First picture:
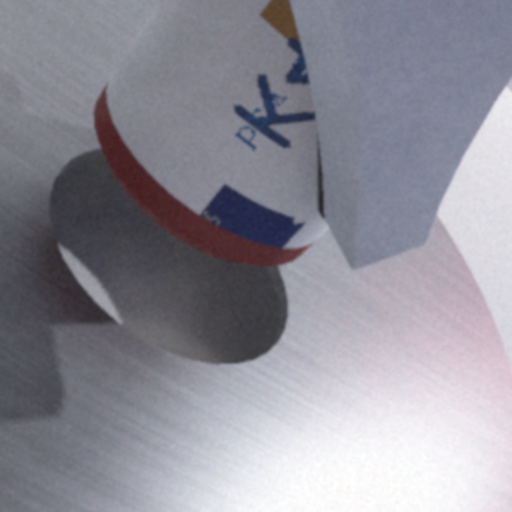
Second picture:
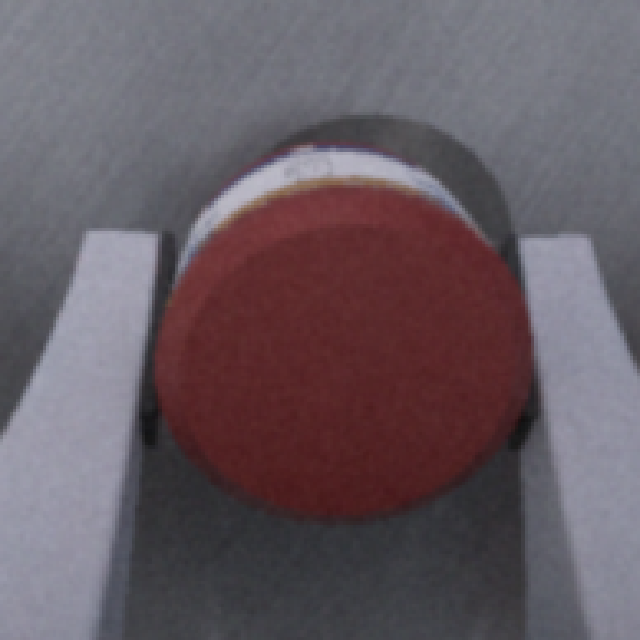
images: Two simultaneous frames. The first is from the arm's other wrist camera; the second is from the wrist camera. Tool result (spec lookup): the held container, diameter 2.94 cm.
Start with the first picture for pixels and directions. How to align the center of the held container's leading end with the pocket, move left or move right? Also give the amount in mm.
Right, 3 mm
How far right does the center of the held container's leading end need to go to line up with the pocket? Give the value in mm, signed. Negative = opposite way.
3
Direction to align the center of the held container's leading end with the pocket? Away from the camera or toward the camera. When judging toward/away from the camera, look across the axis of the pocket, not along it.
Toward
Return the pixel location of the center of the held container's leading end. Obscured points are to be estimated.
[199, 177]
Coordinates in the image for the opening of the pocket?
[177, 245]
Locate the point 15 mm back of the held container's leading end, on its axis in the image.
[277, 79]
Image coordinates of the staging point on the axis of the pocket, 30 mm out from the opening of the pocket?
[342, 47]
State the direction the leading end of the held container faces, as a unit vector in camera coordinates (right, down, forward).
[-0.63, 0.65, 0.42]
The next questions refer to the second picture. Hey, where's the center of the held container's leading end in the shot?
[328, 272]
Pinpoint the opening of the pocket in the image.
[365, 255]
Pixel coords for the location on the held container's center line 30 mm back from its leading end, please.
[345, 363]
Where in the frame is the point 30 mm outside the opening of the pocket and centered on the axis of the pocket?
[392, 335]
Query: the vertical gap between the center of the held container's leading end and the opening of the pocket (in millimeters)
7 mm
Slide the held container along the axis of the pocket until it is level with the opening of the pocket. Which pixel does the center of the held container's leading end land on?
[325, 256]
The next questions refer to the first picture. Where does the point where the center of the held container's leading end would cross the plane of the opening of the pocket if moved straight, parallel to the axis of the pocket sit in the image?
[167, 218]
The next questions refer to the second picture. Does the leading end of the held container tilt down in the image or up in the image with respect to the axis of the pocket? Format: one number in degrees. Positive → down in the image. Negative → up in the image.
0
